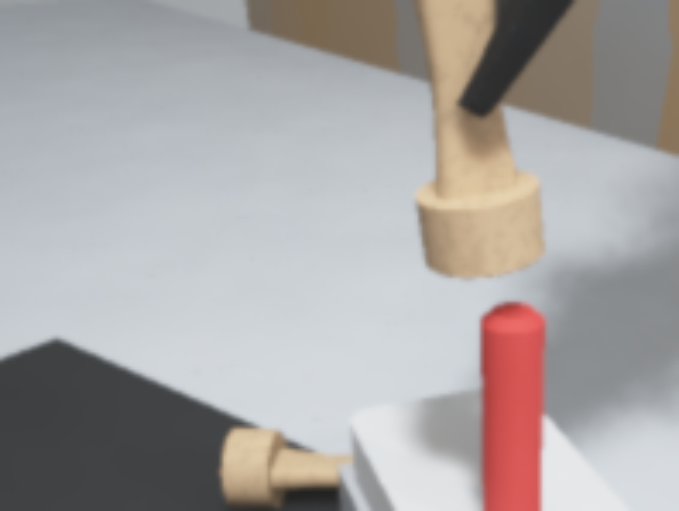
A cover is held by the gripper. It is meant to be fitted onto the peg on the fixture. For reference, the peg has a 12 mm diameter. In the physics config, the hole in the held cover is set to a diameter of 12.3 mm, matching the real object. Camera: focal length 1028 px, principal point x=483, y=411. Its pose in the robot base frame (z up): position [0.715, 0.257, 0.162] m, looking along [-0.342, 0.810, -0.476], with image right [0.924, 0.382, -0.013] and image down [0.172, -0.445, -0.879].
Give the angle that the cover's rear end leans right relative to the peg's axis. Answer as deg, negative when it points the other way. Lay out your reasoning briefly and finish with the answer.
Lower end at x=484, y=255
30 mm back along its center line: x=465, y=88
If it were straight, that would be at x=482, y=86
The difference has a component of 17.4 px left
At about 5.94 px/mm, that's 17.4 / 5.94 = 2.9 mm
Its rear end leans asin(2.9 / 30) = 6° that way, so its lower end points right
Answer: -6
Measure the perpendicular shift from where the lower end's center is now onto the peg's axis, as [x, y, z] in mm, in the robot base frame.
[5.7, -0.7, 0.0]
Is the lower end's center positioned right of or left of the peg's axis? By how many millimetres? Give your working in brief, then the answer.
Lower end at x=484, y=255, peg at x=512, y=310
Gap along the axis ≈ 9.7 mm
Pushed straight on, it lands at x=485, y=304
Its miss has a component of 26.9 px left
Scale that way ≈ 5.38 px/mm
Offset = 26.9 / 5.38 = 5.0 mm
Answer: Left, 5.0 mm
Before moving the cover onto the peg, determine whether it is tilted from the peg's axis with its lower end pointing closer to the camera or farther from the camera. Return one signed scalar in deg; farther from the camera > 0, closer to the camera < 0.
2
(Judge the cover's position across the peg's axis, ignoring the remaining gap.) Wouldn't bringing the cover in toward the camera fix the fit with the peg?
Yes
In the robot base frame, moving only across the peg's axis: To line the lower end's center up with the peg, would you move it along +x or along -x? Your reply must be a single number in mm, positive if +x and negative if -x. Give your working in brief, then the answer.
Move right ≈ 5.0 mm, along [0.93, 0.37, 0.00]
Move farther from the camera ≈ -2.8 mm, along [-0.37, 0.93, 0.00]
x: 5.0 × 0.93 + -2.8 × -0.37 = 5.7 mm
Answer: 5.7
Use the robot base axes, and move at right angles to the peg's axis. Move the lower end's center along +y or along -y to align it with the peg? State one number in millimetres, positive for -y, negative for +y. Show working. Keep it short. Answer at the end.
Move right ≈ 5.0 mm, along [0.93, 0.37, 0.00]
Move farther from the camera ≈ -2.8 mm, along [-0.37, 0.93, 0.00]
y: 5.0 × 0.37 + -2.8 × 0.93 = -0.8 mm
Answer: 0.8
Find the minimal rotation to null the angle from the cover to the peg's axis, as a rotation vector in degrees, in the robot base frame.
[-4, 5, 0]
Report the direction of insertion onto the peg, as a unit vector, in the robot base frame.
[0.00, 0.00, -1.00]
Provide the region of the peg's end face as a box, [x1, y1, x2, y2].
[490, 301, 534, 318]
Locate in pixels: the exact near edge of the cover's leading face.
x=484, y=278
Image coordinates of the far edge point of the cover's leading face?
x=485, y=234
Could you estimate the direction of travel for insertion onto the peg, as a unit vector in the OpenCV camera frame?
[0.01, 0.88, 0.48]
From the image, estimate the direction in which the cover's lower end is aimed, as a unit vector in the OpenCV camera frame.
[0.11, 0.86, 0.50]
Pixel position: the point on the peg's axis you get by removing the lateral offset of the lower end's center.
x=512, y=260
